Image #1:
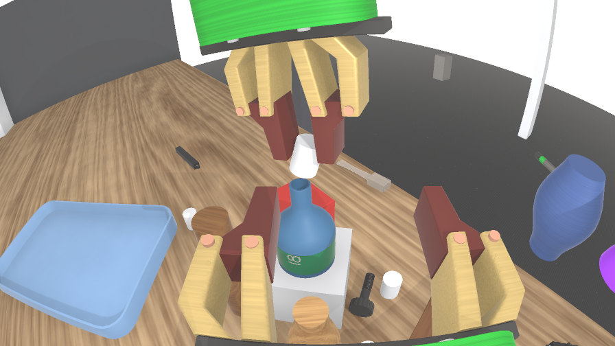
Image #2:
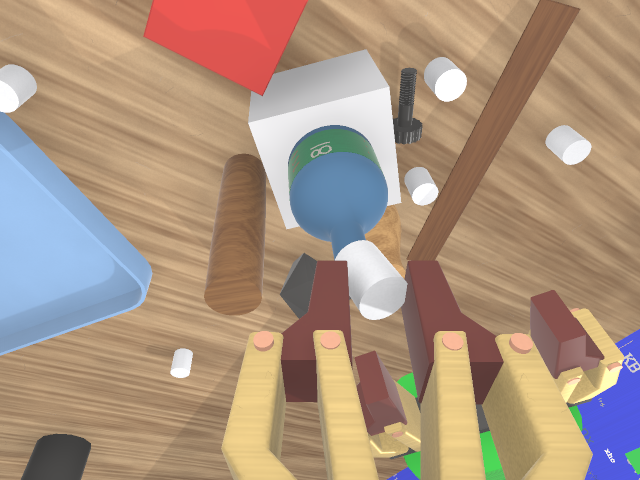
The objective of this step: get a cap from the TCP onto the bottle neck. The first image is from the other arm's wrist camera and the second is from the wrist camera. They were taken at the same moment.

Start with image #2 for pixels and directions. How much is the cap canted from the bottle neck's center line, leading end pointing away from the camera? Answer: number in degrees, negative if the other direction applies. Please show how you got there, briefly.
Leading end at (355, 260)
10 mm back along its center line: (369, 279)
If it were straight, that would be at (361, 283)
The difference has a component of 0.9 px nearer to the camera
At about 2.23 px/mm, that's 0.9 / 2.23 = 0.4 mm
Its rear end leans asin(0.4 / 10) = 2° that way, so its leading end points further from the camera
=> 2
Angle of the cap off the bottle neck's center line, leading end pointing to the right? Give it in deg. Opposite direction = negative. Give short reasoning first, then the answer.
Leading end at (355, 260)
10 mm back along its center line: (369, 279)
If it were straight, that would be at (361, 283)
The difference has a component of 9.4 px to the right
At about 3.33 px/mm, that's 9.4 / 3.33 = 2.8 mm
Its rear end leans asin(2.8 / 10) = 16° that way, so its leading end points to the left
=> -16
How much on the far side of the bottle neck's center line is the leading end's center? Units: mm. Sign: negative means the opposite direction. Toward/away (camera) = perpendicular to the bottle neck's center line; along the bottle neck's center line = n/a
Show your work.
Image #2: leading end at (355, 260), bottle neck at (352, 260)
Image #1: leading end at (302, 170), bottle neck at (299, 184)
Let g be the gap along the axis, d the offset away from image #2's camera, and s the offset to the right in image #2
s ≈ 1.0 mm
In image #2 it looks 0.3 mm out along the axis: 0.7 g + 0.71 d = 0.3
In image #1 it looks 7.7 mm out along the axis: 0.8 g - 0.58 d - 0.16 s = 7.7
Solving: g = 5.9 mm, d = -5.4 mm
=> -5.4
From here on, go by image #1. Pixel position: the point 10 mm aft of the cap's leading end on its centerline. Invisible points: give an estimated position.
(307, 155)
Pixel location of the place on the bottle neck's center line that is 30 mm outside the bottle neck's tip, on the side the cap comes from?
(295, 136)
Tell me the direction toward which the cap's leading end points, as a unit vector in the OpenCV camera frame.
[-0.23, 0.79, 0.57]
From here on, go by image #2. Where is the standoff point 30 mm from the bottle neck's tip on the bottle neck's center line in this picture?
(368, 332)
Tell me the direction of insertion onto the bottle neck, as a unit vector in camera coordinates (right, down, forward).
[-0.08, -0.65, 0.75]
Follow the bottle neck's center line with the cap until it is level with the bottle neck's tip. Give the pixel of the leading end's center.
(353, 248)
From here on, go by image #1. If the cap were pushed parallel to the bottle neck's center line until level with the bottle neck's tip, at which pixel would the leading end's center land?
(303, 178)
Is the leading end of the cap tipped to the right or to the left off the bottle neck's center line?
left
